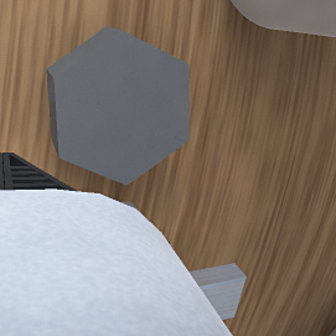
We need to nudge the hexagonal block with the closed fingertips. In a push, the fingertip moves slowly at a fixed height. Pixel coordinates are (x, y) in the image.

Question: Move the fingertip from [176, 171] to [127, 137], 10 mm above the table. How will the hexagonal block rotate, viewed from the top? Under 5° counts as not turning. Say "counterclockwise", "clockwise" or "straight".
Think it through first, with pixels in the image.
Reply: In the image, it goes mostly left.
The center of mass is at [117, 104].
The push's line passes below the center of mass.
Pushing left, below the center of mass, turns it clockwise.
Answer: clockwise
